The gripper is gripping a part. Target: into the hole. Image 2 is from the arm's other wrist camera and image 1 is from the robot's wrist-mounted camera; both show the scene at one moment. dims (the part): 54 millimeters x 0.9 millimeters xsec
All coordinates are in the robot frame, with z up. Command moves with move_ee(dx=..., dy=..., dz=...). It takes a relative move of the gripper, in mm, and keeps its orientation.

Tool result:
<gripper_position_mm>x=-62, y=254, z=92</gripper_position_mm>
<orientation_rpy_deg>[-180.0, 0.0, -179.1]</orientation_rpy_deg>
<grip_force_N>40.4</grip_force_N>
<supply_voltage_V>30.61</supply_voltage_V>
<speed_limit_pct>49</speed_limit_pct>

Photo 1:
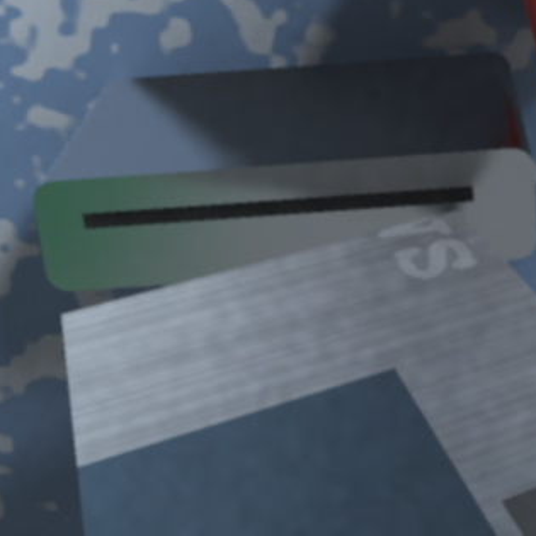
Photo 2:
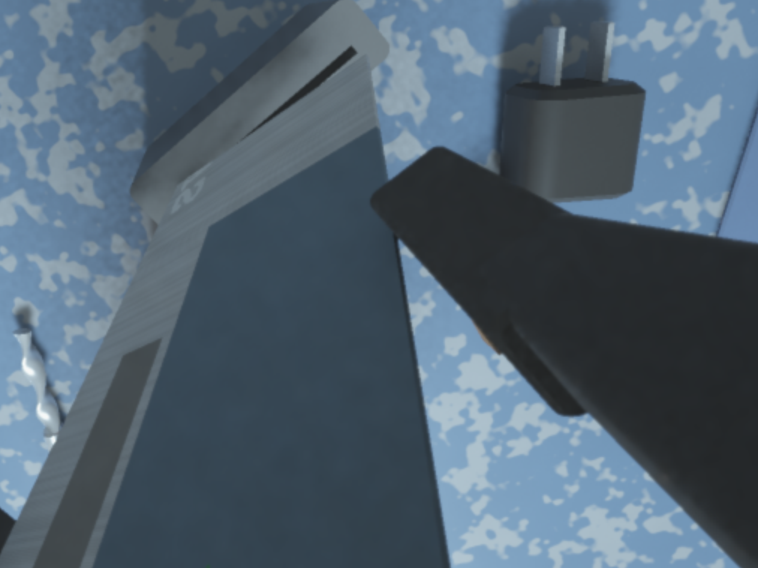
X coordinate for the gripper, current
-62

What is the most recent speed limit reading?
49%
